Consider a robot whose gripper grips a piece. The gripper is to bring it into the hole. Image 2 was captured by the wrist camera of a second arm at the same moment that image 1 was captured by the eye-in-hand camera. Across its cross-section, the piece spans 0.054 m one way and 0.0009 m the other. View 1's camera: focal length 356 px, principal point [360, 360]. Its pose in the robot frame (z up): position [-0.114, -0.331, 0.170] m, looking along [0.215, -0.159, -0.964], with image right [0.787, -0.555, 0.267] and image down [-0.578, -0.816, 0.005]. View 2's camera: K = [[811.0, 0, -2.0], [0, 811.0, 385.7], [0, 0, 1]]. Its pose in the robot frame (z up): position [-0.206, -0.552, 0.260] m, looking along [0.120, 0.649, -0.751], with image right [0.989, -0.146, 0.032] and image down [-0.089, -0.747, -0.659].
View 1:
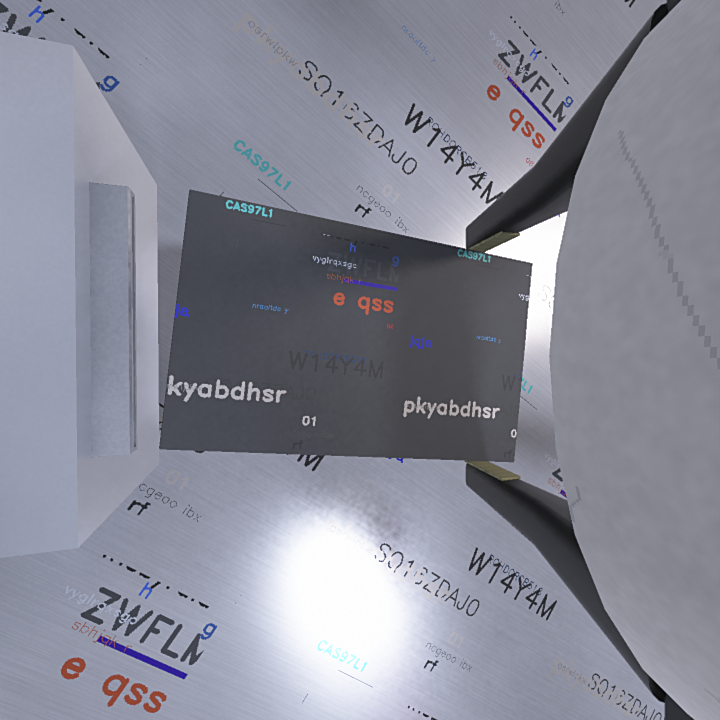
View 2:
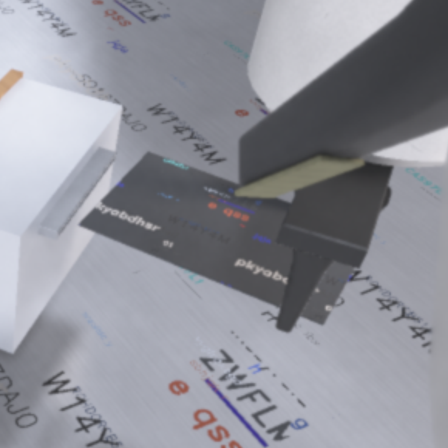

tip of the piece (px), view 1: [174, 318]
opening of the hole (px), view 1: [133, 321]
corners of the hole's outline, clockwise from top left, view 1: [131, 199], [133, 201], [136, 441], [133, 443]
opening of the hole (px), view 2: [88, 194]
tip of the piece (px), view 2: [114, 186]
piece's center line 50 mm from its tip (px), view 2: [245, 236]
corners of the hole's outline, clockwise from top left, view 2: [114, 157], [113, 160], [59, 234], [60, 231]
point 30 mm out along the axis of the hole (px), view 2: [165, 218]
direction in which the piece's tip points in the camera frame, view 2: [-0.84, -0.42, 0.34]
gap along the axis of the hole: 9.3 mm
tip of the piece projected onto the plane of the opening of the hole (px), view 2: [90, 179]
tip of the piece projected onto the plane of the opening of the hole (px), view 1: [123, 317]
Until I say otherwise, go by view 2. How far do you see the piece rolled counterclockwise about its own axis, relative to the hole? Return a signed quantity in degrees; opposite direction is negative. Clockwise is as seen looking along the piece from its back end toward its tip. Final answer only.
0
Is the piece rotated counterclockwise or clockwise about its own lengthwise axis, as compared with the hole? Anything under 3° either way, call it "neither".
neither
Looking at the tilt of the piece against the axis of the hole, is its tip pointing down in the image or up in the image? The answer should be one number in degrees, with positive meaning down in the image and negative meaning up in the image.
-4
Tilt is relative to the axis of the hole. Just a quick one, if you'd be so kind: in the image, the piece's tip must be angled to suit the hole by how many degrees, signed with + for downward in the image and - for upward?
+4°
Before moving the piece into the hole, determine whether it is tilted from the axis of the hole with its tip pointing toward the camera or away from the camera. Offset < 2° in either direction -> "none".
away
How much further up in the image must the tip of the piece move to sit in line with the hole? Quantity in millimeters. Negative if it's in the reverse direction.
-5.3
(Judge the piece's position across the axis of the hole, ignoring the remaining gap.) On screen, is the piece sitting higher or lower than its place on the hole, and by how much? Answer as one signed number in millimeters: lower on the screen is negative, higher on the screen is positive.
+5.3 mm
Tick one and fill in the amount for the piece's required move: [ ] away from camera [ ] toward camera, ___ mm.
Away from camera, 3.5 mm
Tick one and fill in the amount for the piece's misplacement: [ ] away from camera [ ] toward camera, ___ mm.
Toward camera, 3.5 mm
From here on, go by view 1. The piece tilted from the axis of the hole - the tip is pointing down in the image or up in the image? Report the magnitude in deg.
up, 6°
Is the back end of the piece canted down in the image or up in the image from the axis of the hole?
down
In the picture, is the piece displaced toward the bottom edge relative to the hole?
No
